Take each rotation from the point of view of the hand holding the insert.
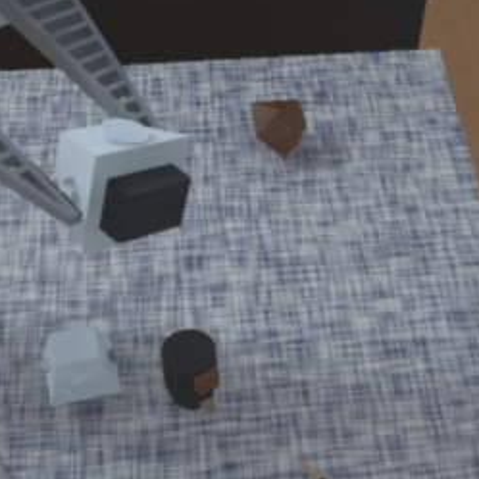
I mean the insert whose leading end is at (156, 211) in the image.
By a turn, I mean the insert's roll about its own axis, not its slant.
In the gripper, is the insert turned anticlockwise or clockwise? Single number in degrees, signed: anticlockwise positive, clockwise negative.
13
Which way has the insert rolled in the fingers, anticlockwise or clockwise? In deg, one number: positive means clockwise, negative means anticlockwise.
-13
